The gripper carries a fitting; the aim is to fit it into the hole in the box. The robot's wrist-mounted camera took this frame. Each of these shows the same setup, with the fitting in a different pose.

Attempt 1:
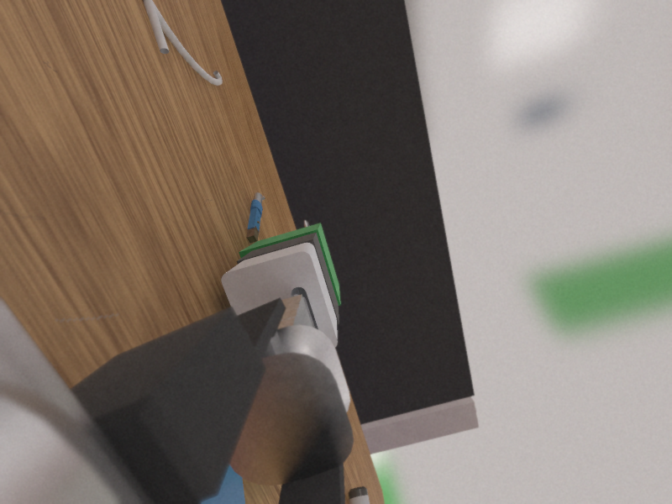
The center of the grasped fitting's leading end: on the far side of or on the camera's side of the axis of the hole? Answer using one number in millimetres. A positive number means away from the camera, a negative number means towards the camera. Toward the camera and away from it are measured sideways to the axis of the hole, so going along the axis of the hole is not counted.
-0.1

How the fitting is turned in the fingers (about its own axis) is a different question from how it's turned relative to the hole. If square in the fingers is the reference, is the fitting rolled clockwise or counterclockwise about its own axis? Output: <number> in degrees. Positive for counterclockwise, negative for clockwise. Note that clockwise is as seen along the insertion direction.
-7

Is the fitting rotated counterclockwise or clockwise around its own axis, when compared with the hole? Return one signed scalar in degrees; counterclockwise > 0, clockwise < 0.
0

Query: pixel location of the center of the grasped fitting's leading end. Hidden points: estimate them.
(305, 313)

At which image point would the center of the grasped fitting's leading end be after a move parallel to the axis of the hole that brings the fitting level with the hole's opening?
(305, 313)

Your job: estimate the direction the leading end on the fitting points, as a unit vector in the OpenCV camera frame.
[-0.02, -0.20, 0.98]

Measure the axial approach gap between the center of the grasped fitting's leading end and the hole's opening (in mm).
0.2 mm

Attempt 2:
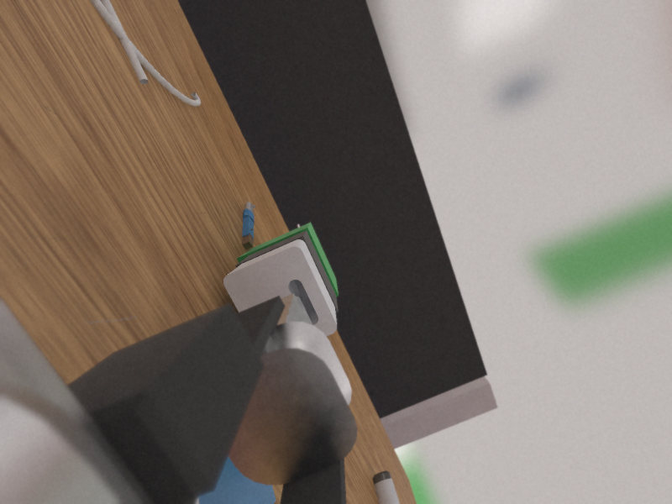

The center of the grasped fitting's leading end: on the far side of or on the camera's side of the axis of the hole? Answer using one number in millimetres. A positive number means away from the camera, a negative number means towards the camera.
0.2

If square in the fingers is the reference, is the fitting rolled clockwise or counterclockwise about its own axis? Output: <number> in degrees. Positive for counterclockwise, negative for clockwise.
0

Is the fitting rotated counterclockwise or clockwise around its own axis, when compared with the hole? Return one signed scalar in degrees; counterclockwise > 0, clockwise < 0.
0

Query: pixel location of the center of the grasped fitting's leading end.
(301, 312)

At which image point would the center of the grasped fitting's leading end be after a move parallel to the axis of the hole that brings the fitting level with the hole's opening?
(303, 303)

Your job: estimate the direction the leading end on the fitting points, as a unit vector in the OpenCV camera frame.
[-0.05, -0.20, 0.98]

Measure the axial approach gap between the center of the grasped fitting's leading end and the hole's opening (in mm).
12.0 mm

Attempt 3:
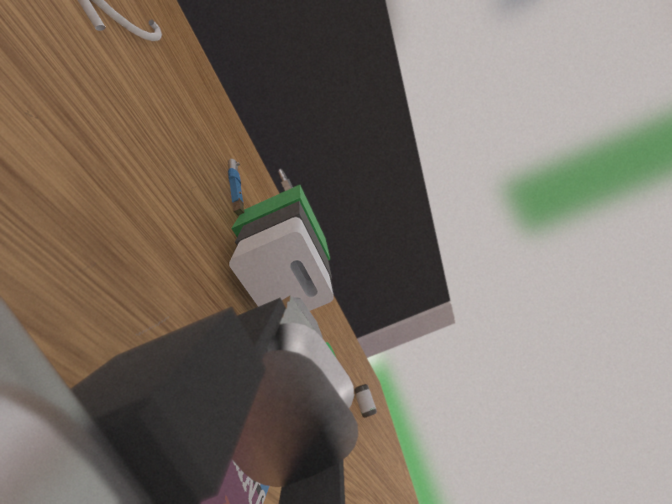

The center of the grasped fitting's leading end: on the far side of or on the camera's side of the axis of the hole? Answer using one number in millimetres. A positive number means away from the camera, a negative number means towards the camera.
-0.3

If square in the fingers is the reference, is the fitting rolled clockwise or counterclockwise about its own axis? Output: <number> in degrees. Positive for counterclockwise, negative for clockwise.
8

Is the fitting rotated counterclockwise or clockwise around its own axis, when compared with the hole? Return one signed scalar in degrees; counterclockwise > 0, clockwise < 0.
8

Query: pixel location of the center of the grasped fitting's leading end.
(305, 313)

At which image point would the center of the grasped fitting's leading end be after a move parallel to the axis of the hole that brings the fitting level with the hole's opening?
(304, 279)

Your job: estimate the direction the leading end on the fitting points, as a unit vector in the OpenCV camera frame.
[-0.02, -0.20, 0.98]

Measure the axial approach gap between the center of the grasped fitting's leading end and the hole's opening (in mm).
31.9 mm

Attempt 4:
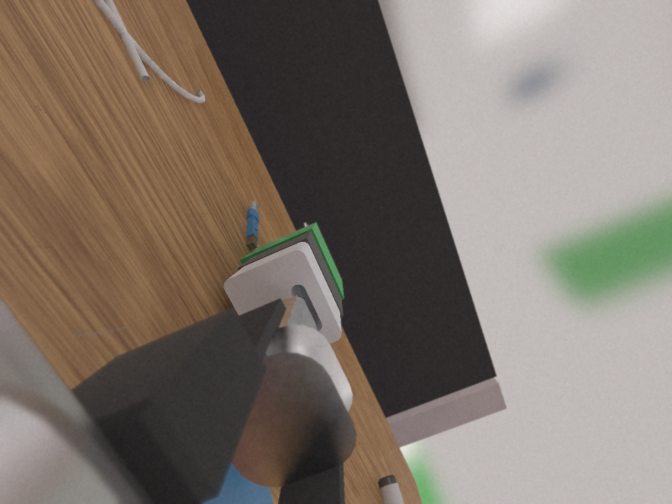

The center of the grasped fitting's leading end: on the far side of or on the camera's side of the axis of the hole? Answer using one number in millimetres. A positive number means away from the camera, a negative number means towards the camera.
0.0

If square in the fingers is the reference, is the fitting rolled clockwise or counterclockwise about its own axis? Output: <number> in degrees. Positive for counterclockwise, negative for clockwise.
0

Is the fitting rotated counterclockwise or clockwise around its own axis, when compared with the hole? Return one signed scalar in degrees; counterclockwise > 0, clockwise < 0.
0

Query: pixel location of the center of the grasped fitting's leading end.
(305, 313)

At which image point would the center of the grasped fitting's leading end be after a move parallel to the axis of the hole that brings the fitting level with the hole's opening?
(306, 308)

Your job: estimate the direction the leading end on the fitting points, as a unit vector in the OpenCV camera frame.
[-0.02, -0.20, 0.98]

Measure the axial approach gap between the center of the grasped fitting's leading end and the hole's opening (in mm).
5.9 mm

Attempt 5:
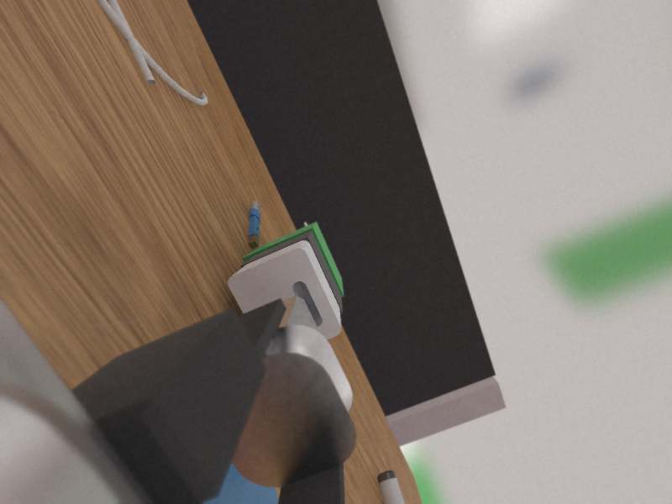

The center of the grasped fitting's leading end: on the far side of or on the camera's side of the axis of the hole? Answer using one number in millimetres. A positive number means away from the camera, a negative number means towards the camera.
-0.1

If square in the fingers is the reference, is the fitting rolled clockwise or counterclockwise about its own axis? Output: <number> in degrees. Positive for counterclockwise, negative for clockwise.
0

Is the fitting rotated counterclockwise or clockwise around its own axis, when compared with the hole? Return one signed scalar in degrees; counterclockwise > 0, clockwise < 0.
0

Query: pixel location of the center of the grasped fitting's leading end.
(305, 313)

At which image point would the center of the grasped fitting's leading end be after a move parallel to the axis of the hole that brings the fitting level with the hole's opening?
(307, 304)

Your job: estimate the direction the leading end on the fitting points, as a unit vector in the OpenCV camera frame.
[-0.02, -0.20, 0.98]

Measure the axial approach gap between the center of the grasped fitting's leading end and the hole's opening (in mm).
11.2 mm

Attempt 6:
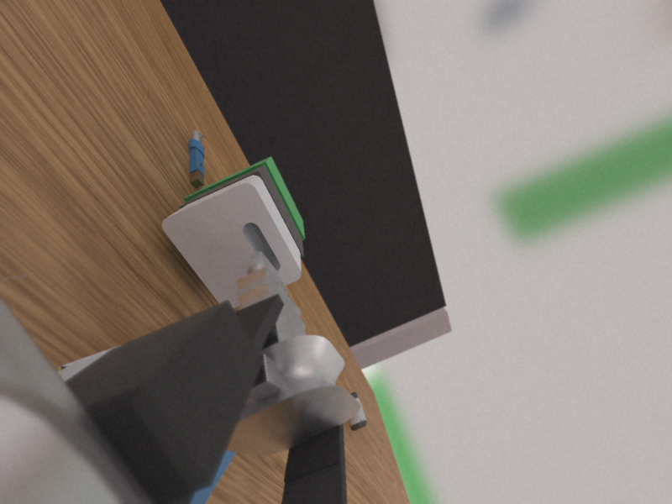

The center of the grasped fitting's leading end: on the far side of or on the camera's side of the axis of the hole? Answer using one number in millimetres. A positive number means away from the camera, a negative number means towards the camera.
2.1

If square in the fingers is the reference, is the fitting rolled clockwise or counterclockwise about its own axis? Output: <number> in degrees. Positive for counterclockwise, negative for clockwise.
2

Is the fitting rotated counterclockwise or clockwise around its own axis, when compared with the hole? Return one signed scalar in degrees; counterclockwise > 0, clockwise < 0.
0

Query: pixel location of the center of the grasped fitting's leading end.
(265, 265)

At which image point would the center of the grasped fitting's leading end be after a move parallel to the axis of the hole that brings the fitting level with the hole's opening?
(268, 254)

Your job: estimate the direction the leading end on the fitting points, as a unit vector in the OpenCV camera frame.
[-0.32, -0.63, 0.71]

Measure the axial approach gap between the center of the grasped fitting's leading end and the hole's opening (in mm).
12.0 mm

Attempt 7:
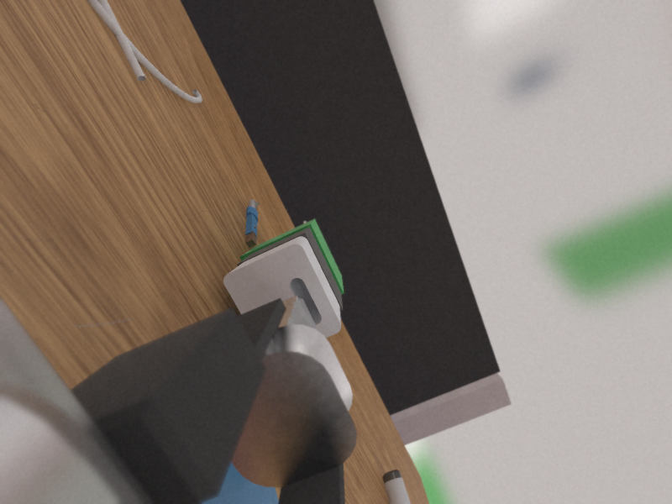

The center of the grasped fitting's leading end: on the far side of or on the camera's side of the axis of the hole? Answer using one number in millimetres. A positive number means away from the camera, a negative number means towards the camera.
3.1

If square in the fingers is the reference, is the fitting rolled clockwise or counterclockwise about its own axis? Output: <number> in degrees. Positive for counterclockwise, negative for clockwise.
0

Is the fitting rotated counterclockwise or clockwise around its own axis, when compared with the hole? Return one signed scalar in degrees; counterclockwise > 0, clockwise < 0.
-1

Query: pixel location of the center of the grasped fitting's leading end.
(305, 314)

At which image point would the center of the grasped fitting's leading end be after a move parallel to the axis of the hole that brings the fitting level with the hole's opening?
(306, 307)

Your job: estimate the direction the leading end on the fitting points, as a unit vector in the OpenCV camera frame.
[-0.02, -0.20, 0.98]

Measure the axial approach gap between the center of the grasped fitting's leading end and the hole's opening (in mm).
7.8 mm

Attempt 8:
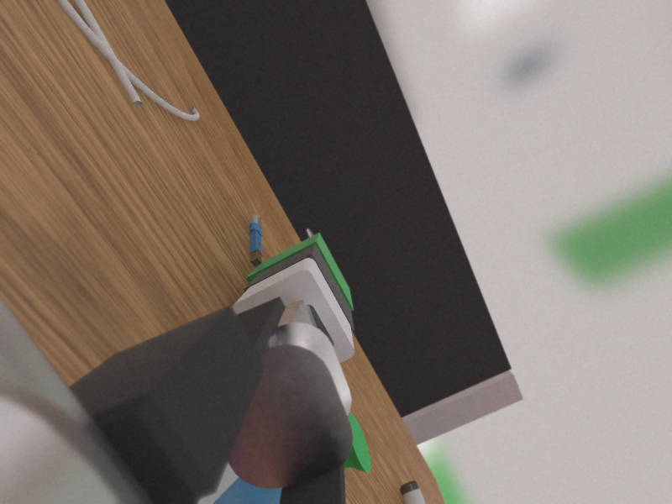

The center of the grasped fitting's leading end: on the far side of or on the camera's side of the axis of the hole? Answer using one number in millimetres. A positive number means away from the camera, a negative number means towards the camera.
-3.6

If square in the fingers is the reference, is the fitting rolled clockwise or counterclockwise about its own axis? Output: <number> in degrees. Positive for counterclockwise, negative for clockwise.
-3

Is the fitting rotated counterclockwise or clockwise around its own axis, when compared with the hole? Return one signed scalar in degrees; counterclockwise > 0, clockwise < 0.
-7

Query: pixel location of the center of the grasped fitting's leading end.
(310, 321)

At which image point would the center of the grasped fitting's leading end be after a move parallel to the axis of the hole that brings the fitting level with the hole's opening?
(310, 320)

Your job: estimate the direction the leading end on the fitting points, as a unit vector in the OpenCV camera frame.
[0.03, -0.12, 0.99]

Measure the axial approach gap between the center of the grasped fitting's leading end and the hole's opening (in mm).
1.0 mm
